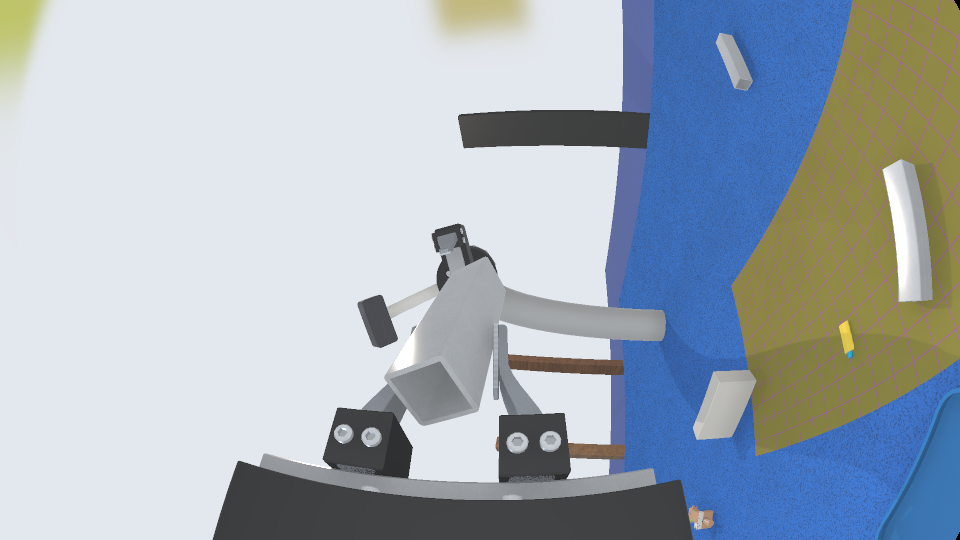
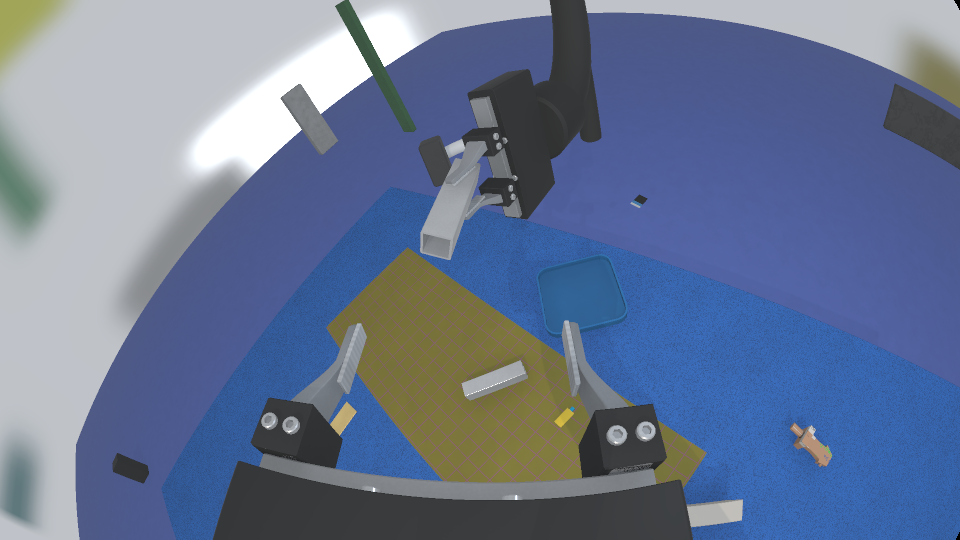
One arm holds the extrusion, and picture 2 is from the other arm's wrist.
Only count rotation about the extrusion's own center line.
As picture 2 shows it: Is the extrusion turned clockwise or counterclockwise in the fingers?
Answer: clockwise

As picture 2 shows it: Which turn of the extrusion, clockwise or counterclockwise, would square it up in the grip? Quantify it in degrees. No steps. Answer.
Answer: 26 degrees counterclockwise

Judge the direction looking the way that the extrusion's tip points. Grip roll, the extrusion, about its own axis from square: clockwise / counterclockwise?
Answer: counterclockwise

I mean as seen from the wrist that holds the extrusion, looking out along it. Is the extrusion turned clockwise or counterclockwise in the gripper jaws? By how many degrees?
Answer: 26 degrees counterclockwise
